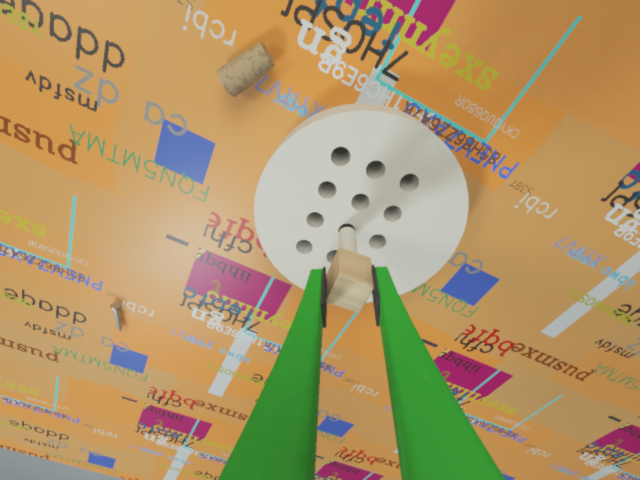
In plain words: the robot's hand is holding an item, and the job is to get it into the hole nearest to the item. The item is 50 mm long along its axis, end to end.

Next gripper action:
It's lined up and straight, so push it straight in.
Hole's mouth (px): (346, 231)
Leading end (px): (347, 234)
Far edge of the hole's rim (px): (347, 238)
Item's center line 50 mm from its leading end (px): (349, 294)
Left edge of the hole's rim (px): (338, 231)
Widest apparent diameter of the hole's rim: 18 px
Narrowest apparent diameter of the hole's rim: 15 px
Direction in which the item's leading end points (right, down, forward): [0.05, -0.51, 0.86]
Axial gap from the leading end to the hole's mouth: 4.1 mm
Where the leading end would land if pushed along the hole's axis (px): (346, 230)
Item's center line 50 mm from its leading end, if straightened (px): (349, 294)
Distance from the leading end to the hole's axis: 0.1 mm
